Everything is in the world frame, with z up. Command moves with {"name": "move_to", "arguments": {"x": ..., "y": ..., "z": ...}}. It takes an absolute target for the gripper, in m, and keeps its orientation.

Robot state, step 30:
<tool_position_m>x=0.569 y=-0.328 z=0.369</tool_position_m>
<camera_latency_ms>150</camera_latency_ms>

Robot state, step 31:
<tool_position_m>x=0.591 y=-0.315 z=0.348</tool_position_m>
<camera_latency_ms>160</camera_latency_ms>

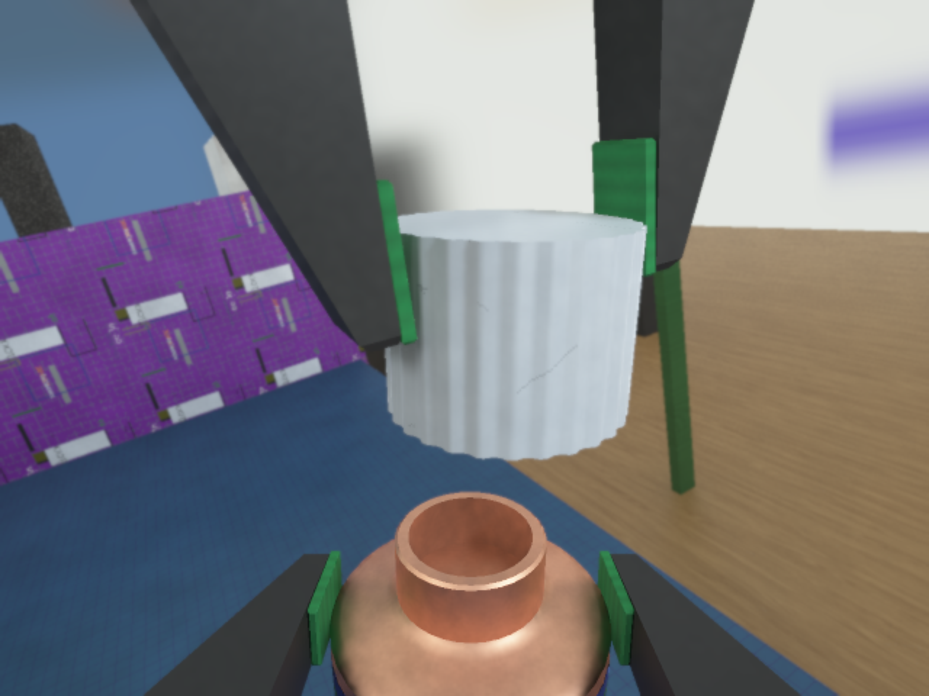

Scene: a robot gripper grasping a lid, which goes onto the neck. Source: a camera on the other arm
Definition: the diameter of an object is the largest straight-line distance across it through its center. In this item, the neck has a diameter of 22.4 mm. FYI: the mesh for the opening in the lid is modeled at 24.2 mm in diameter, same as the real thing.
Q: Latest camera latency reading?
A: 160 ms
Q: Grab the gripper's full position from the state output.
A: x=0.591 y=-0.315 z=0.348
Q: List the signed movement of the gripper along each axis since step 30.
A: x=0.022 y=0.013 z=-0.021
